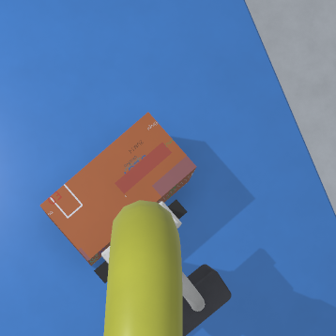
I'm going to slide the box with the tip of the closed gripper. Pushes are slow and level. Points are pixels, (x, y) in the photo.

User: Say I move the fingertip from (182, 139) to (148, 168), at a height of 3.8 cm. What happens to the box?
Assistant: It slides along with almost no turn.
